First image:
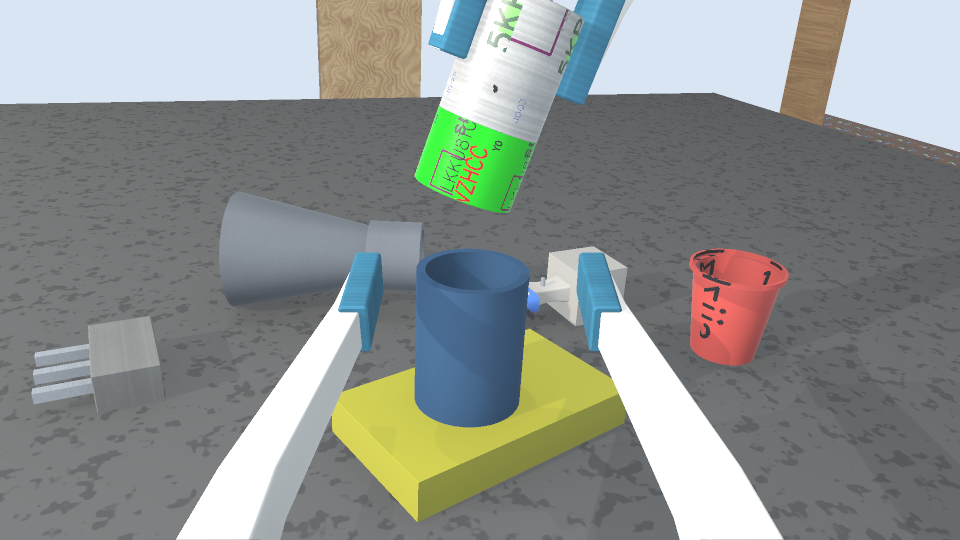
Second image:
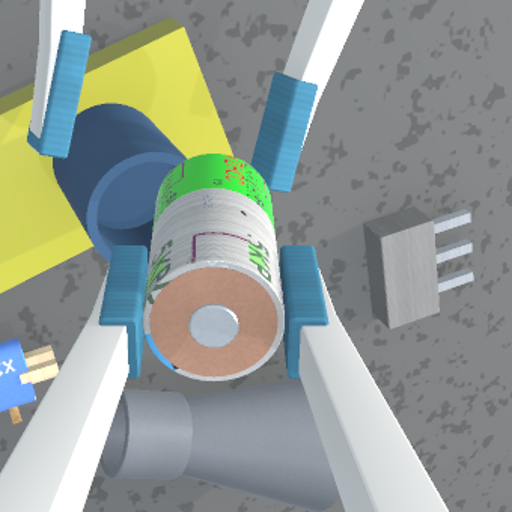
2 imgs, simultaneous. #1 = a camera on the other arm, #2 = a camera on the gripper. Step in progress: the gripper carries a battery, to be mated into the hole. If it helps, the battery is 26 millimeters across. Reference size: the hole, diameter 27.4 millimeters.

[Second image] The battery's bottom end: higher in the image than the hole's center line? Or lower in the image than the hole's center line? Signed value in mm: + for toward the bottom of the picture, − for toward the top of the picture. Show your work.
Tip at (213, 206), hole at (150, 213)
Gap along the axis ≈ 26.7 mm
Pushed straight in, it lands at (177, 166)
Its miss has a component of 43.0 px toward the top of the picture
Scale that way ≈ 3.73 px/mm
Offset = 43.0 / 3.73 = 11.5 mm
Final answer: -11.5

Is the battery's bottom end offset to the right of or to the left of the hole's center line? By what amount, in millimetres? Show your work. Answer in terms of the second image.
Tip at (213, 206), hole at (150, 213)
Gap along the axis ≈ 26.7 mm
Pushed straight in, it lands at (177, 166)
Its miss has a component of 29.0 px right
Scale that way ≈ 3.87 px/mm
Offset = 29.0 / 3.87 = 7.5 mm
Final answer: 7.5 mm right

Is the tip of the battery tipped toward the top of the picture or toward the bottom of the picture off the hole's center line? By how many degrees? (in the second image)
2° up
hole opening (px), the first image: (473, 269)
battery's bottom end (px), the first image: (462, 194)
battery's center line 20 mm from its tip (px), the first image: (489, 119)
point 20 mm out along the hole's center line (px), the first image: (476, 203)
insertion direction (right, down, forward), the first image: [-0.05, 0.92, 0.40]
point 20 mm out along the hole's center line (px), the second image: (174, 245)
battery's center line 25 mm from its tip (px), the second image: (213, 258)
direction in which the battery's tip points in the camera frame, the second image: [0.00, -0.48, 0.88]
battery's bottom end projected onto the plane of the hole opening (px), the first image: (458, 288)
